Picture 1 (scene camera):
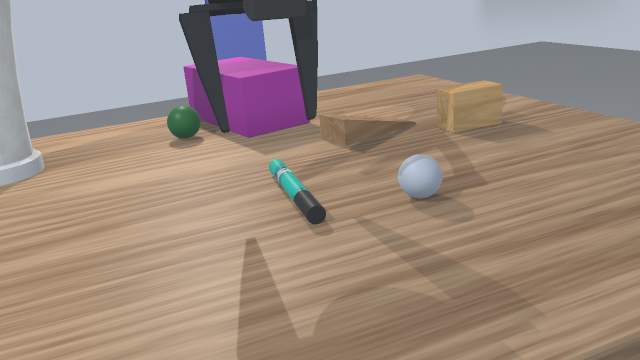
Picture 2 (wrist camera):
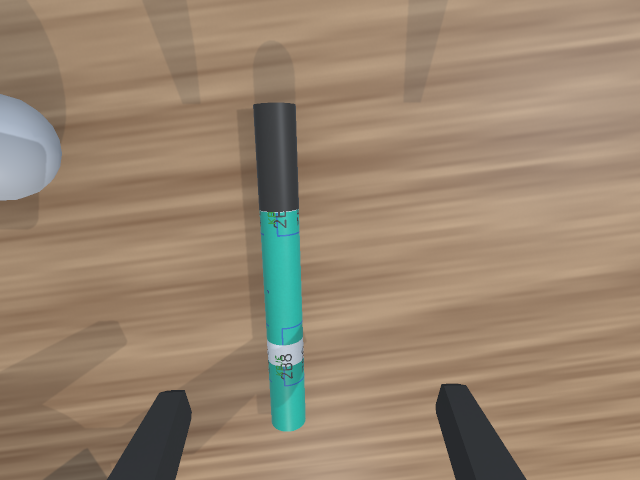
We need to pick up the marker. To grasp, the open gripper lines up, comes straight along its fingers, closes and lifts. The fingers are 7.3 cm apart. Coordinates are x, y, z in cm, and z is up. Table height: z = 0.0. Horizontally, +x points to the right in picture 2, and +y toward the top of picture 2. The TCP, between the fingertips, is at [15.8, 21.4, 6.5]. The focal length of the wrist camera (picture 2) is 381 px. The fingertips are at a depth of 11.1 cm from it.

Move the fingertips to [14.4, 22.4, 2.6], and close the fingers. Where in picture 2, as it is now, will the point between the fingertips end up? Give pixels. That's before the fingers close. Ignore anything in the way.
[276, 311]

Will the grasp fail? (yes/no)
yes
